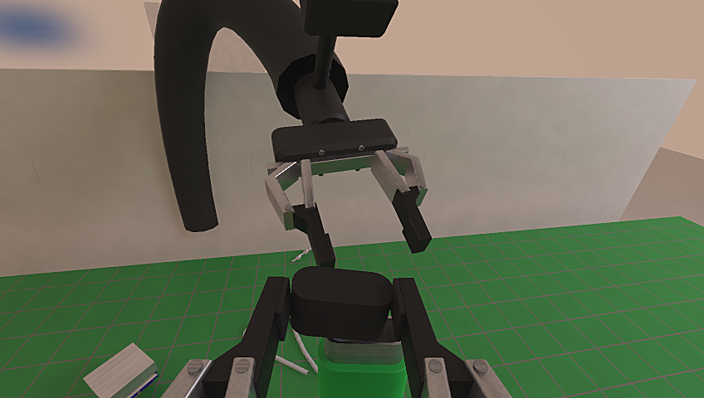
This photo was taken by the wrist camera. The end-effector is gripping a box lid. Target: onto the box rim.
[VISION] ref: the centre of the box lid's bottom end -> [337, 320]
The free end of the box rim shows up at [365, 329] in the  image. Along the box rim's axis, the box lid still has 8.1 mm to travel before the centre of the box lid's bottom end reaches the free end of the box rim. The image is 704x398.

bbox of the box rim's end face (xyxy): [324, 315, 407, 344]
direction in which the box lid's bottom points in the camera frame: [-0.14, 0.86, 0.48]
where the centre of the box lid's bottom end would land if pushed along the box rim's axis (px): [337, 330]
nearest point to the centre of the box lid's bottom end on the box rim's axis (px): [366, 318]

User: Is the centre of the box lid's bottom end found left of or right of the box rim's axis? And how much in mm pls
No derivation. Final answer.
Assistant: 14.4 mm left

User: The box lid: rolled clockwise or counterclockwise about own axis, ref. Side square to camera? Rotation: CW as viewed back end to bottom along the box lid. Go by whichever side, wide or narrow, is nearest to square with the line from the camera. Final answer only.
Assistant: counterclockwise

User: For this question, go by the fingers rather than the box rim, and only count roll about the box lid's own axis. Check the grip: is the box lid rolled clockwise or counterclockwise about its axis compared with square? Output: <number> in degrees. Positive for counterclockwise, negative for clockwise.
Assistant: -1

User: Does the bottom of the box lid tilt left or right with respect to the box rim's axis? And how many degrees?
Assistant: 6° left

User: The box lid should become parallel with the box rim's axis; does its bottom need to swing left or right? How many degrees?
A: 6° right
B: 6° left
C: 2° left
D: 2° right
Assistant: A

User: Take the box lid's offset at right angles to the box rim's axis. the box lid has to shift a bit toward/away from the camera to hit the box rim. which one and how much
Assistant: away, 1.8 mm

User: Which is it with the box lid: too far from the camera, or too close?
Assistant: Too close to the camera, 1.8 mm.

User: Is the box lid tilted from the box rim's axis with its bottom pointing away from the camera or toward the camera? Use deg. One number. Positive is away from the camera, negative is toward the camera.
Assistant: 0
